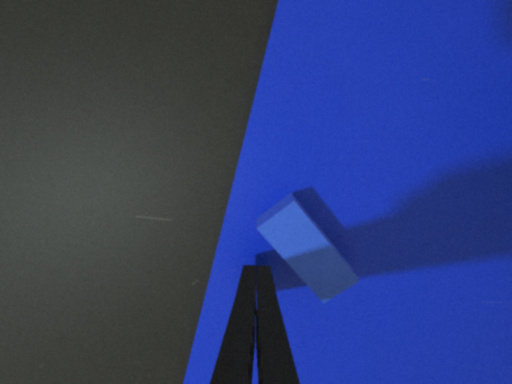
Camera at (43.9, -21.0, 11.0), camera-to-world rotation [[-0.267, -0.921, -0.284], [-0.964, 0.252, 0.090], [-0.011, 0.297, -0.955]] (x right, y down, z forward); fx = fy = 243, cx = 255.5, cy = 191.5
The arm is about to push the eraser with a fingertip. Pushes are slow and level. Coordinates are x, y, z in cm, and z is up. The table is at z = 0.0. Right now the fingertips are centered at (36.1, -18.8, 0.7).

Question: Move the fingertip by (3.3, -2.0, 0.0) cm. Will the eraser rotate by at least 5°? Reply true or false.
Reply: true
